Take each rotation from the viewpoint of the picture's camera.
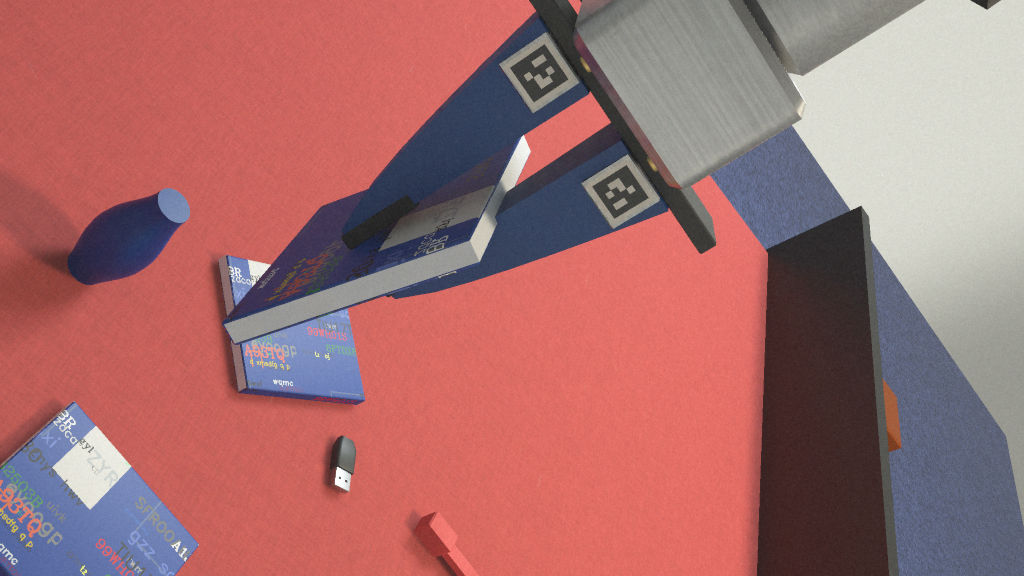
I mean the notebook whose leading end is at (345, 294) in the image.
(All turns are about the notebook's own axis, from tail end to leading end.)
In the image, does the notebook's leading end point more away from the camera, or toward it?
Toward

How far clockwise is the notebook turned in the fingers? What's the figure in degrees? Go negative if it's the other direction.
12.0
